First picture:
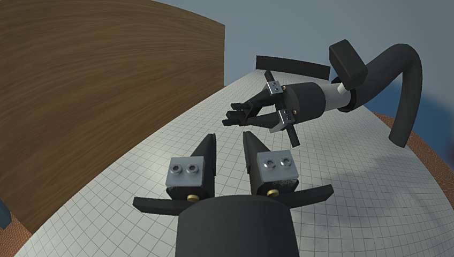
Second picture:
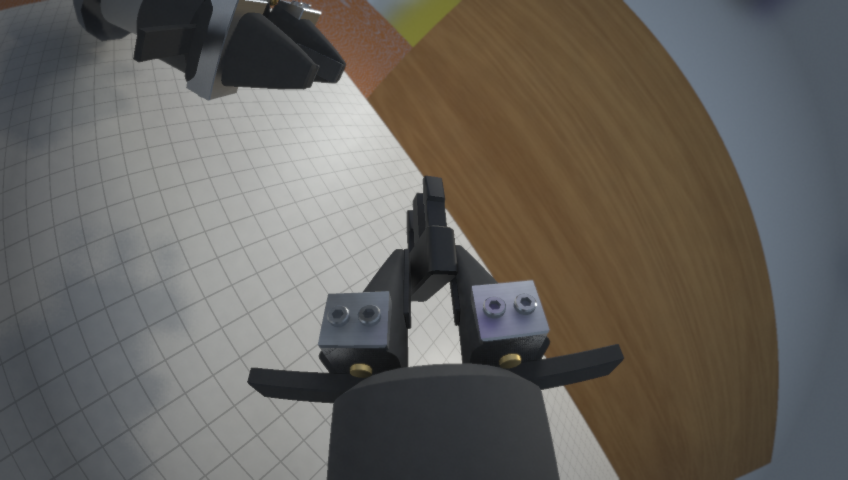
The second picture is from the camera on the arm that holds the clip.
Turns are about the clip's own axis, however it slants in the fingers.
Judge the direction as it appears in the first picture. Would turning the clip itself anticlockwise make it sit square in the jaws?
no

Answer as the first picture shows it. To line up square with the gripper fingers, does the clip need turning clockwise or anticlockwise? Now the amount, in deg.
19° clockwise

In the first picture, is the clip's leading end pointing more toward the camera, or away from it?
toward

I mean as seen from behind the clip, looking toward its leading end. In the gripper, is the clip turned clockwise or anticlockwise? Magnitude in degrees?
19° clockwise
